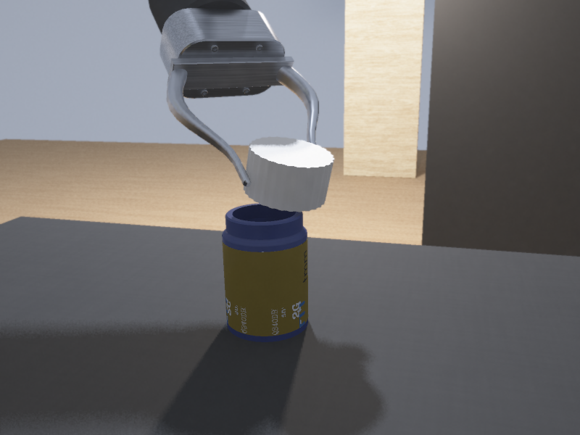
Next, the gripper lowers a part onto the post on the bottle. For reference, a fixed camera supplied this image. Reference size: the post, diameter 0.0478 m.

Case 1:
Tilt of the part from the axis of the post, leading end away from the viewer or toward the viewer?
away
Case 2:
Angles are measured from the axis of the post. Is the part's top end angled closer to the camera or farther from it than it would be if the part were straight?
It's angled closer to the camera.
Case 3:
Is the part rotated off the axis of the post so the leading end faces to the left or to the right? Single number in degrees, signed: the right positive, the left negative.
-10.0
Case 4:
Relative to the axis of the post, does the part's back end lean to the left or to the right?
right
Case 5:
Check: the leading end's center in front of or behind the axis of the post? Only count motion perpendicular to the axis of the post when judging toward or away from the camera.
behind
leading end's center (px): x=284, y=193
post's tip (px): x=264, y=212
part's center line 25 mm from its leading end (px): x=290, y=156
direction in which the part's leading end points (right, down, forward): [-0.16, 0.89, 0.43]
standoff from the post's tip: 7.9 mm
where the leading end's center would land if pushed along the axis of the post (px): x=284, y=205
